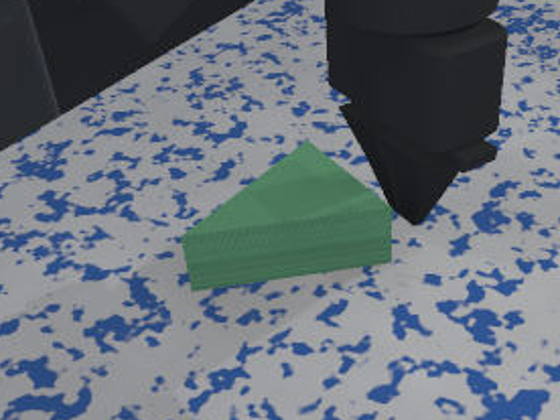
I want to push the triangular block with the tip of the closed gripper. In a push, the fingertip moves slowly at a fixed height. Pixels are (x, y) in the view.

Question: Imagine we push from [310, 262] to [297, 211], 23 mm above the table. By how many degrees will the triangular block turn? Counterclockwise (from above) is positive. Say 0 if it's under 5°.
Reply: 0
